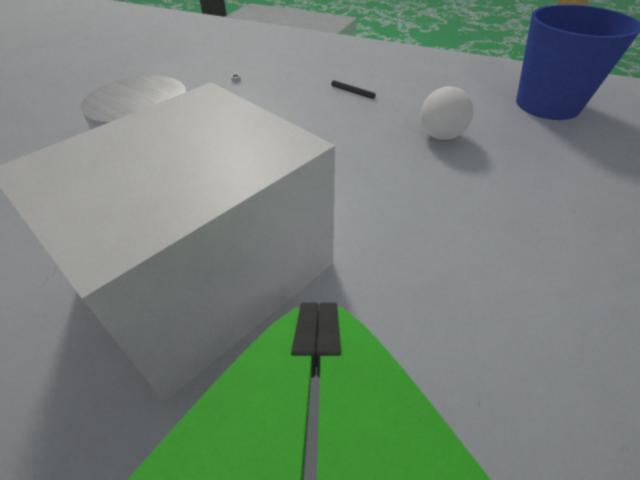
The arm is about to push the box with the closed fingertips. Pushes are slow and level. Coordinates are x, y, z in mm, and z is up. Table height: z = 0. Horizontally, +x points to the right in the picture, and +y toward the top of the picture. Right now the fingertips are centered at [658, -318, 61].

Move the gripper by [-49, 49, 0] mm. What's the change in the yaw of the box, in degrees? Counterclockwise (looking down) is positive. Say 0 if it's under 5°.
0
